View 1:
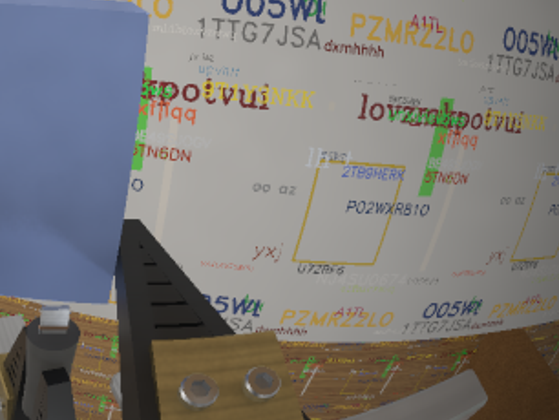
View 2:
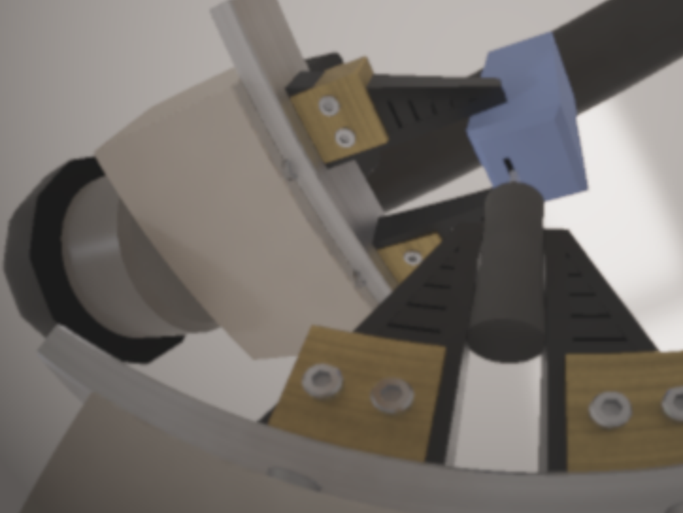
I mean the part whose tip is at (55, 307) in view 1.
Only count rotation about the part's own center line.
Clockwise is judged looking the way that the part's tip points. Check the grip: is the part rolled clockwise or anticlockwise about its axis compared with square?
anticlockwise

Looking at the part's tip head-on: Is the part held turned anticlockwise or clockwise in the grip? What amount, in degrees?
14 degrees clockwise

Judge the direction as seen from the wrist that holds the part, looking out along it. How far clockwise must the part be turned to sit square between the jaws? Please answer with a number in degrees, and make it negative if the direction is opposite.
14

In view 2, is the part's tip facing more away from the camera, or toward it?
away
